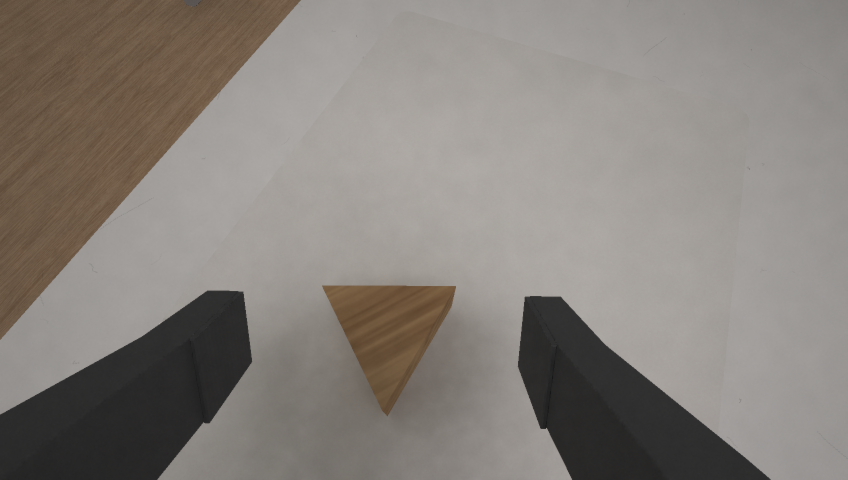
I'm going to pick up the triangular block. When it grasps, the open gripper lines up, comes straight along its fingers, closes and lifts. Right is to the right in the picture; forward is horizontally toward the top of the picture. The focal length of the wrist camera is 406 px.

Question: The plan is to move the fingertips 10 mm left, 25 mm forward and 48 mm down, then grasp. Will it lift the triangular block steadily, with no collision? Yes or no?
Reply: No

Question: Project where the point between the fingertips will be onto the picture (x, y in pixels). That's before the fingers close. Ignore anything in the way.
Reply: (371, 301)

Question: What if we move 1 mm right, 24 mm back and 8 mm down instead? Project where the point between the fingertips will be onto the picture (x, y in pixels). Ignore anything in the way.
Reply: (385, 427)

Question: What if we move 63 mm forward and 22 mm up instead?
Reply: (388, 103)

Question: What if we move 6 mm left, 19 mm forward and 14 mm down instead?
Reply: (373, 282)
